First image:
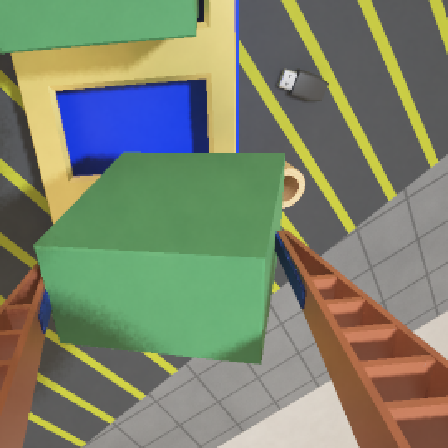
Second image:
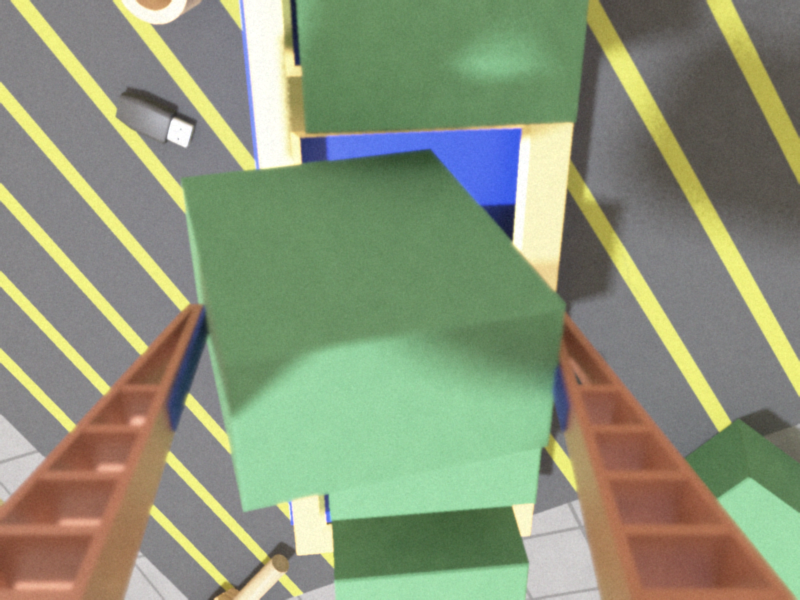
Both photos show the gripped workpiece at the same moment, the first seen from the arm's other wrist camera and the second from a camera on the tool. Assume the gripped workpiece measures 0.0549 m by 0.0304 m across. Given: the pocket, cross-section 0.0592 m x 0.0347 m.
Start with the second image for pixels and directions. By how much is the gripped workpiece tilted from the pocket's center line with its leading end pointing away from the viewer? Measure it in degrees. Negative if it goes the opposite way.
-2.1
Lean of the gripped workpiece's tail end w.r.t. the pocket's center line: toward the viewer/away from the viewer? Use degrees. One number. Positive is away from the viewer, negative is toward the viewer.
2.1
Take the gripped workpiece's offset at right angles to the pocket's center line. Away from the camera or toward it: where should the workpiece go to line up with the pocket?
Away from it
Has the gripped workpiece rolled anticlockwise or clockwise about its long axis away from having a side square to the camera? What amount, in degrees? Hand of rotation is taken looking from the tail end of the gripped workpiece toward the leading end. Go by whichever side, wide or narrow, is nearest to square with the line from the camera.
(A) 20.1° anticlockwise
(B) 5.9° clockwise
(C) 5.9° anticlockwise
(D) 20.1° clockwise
D
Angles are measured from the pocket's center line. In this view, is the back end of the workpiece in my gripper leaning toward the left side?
No
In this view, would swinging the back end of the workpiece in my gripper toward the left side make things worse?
No
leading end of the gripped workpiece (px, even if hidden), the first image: (203, 195)
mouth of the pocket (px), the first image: (135, 131)
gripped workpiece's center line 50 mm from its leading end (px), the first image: (168, 267)
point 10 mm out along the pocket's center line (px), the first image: (132, 139)
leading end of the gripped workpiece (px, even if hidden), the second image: (313, 223)
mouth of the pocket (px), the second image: (412, 194)
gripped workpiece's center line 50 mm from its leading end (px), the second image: (372, 346)
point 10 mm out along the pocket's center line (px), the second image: (416, 210)
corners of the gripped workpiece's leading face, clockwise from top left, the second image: (183, 178), (427, 149), (424, 262), (200, 297)
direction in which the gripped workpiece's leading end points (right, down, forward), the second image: [-0.30, -0.51, 0.80]
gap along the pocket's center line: 38.9 mm
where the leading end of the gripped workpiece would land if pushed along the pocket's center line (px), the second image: (309, 157)
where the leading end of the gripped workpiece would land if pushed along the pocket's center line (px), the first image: (203, 157)
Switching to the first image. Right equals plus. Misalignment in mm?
29.3 mm
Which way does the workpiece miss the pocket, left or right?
right
